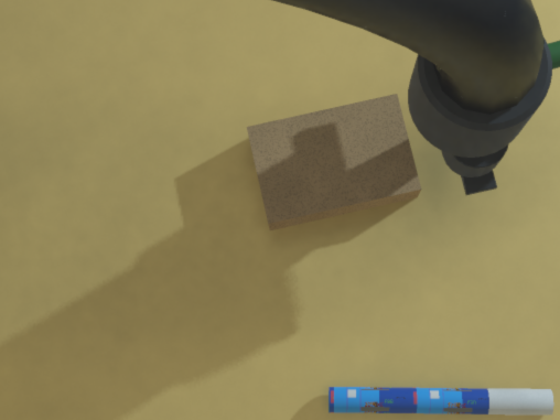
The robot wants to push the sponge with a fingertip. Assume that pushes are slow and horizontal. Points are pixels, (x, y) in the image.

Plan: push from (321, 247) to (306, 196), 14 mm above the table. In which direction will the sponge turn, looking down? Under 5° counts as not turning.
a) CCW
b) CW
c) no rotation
b

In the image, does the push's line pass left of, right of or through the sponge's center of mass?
Left of it

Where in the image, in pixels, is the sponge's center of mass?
(333, 162)

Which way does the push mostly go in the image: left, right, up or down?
up
